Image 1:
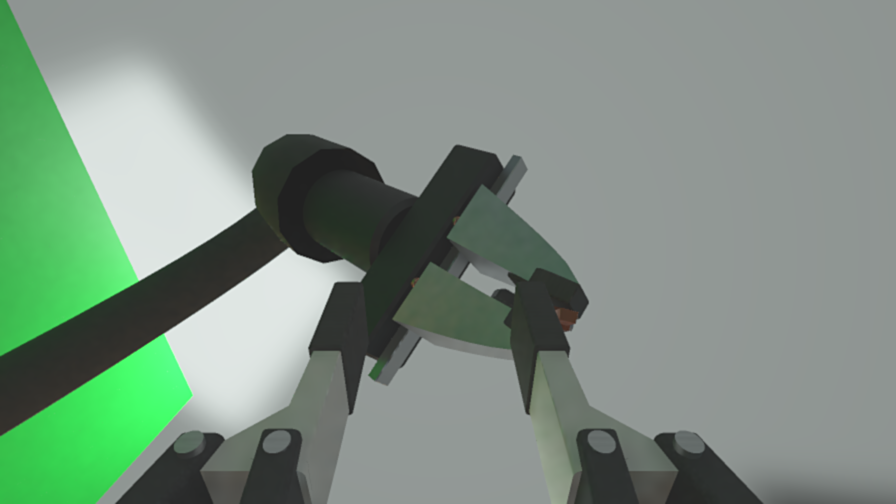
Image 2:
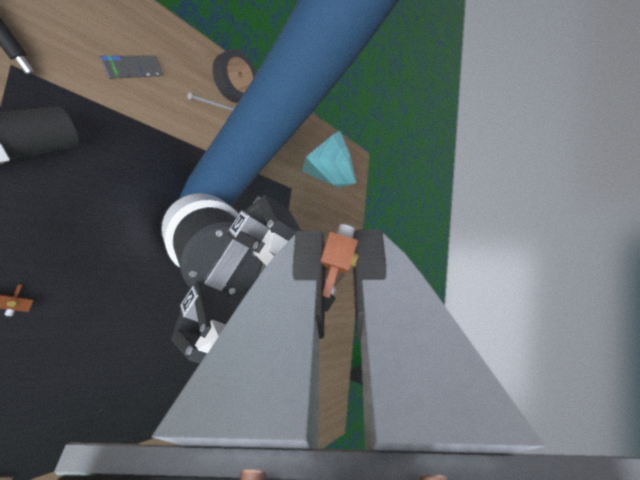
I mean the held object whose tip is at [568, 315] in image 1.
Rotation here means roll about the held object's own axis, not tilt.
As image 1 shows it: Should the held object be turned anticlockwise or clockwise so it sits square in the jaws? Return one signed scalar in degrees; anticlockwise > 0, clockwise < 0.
-18

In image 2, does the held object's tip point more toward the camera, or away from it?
away

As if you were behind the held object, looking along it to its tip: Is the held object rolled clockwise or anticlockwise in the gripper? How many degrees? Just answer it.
18° clockwise

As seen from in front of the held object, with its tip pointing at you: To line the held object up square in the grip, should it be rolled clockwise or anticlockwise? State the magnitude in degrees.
18° clockwise

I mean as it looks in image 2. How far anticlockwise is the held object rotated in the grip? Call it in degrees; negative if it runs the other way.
-18
